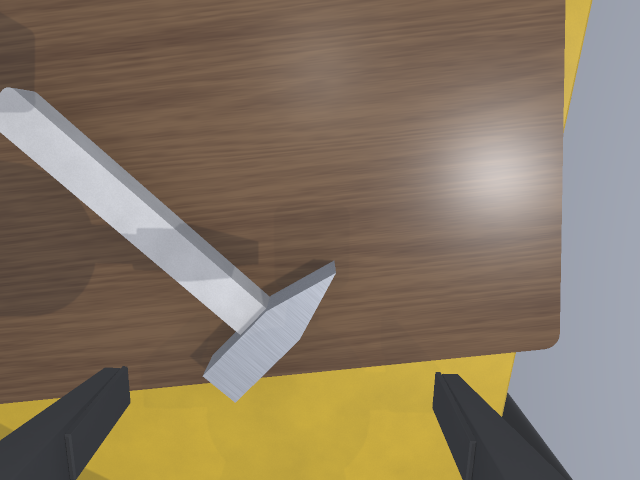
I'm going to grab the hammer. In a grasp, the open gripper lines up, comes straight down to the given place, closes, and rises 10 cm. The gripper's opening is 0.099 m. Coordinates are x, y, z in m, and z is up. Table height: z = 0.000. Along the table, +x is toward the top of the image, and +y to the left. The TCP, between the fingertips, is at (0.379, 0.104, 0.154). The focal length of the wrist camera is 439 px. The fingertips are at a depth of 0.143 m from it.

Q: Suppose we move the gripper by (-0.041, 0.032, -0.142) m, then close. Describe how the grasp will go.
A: It's held firmly, and lifts cleanly.

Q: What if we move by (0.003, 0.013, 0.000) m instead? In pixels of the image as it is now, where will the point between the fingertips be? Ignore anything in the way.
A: (240, 378)

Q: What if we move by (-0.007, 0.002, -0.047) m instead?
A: (285, 341)
